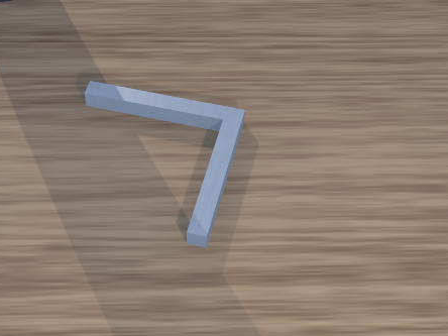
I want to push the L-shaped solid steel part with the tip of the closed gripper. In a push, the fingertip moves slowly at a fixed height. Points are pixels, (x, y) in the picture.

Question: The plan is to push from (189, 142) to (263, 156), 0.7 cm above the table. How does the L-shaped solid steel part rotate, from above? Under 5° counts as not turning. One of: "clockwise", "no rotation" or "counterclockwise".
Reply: no rotation
